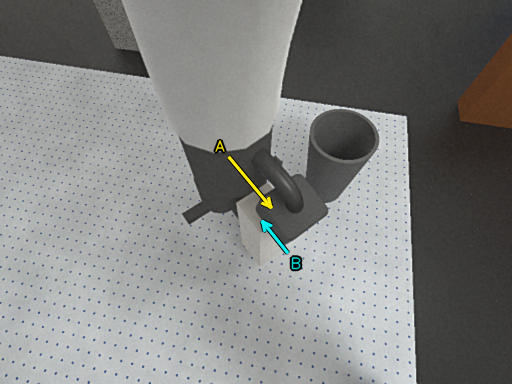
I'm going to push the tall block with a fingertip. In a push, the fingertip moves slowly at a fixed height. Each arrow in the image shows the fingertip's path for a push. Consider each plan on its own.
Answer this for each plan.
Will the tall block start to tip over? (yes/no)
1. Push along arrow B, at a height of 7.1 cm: yes
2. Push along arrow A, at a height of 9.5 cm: yes
